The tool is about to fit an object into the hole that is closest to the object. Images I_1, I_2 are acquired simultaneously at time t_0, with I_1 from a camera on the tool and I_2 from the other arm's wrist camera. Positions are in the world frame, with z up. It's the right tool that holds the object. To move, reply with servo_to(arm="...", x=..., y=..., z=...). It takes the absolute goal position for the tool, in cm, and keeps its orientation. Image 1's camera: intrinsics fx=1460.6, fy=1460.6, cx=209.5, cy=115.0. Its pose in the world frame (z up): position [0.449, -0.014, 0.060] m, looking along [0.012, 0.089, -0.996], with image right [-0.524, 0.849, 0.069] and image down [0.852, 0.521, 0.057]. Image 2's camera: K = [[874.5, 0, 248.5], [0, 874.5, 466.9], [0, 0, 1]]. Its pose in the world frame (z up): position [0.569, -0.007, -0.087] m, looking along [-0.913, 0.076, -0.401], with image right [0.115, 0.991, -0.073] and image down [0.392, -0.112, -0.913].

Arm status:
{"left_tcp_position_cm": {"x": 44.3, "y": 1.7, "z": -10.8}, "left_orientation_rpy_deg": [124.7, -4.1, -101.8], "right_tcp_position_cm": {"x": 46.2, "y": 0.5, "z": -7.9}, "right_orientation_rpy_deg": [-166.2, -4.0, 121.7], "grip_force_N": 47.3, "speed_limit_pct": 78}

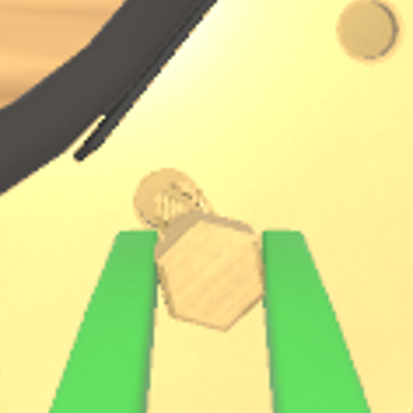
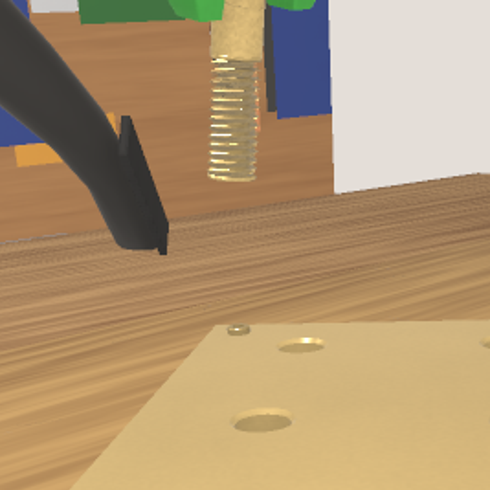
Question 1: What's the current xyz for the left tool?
{"x": 44.3, "y": 1.7, "z": -10.8}
